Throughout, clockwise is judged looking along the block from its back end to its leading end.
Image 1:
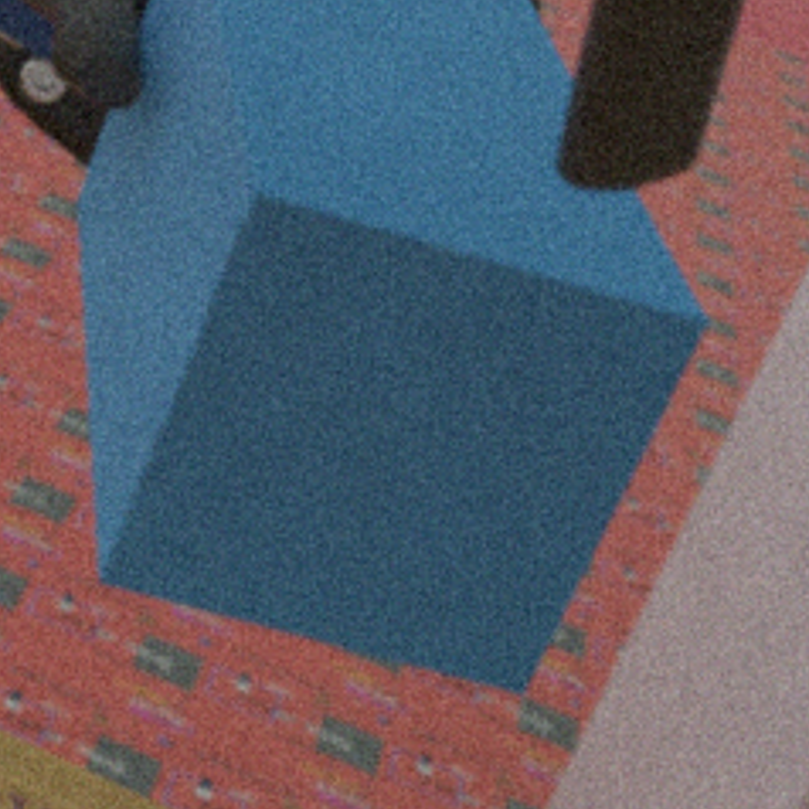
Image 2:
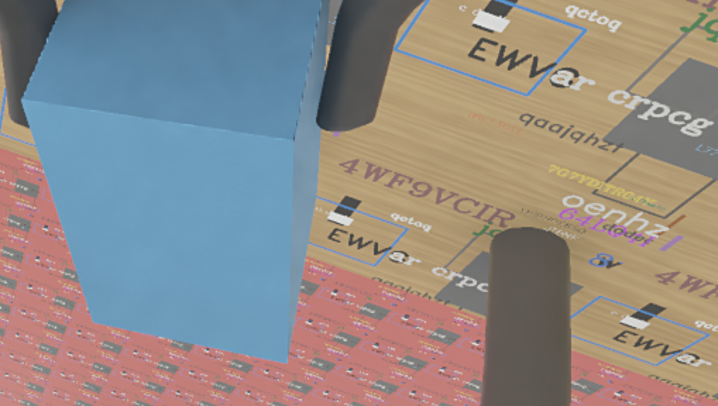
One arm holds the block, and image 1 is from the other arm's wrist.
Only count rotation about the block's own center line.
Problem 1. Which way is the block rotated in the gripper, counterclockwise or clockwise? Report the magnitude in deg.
Clockwise, 16°
